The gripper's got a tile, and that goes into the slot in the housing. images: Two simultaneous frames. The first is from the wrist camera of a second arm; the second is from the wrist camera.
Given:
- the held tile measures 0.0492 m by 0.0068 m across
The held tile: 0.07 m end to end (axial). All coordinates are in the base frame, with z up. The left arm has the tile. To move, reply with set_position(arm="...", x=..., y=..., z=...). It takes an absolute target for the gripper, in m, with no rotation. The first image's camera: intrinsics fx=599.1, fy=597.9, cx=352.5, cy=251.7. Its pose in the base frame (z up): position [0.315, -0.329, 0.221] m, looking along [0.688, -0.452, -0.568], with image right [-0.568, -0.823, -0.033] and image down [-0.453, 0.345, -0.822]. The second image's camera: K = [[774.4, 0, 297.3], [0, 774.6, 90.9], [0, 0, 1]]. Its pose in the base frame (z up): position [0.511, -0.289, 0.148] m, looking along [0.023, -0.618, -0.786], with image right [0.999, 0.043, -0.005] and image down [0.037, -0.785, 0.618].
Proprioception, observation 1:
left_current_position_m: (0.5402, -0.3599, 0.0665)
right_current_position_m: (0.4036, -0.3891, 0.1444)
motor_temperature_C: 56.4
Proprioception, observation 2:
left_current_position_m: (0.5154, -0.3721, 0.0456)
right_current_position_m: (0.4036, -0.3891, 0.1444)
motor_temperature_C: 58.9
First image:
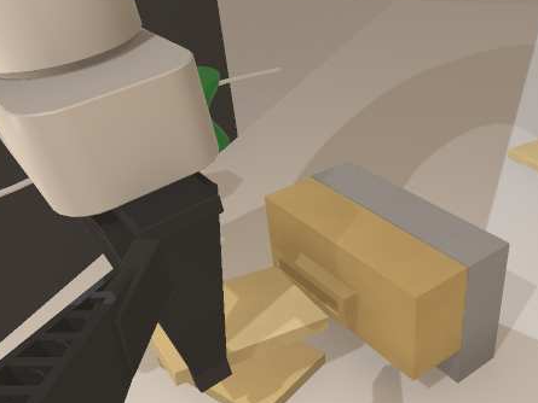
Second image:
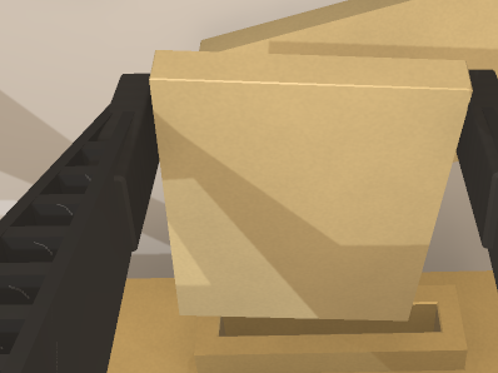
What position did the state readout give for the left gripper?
(0.5154, -0.3721, 0.0456)
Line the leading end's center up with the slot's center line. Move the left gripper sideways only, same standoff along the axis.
set_position(arm="left", x=0.5229, y=-0.3715, z=0.0434)
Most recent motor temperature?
58.9 C
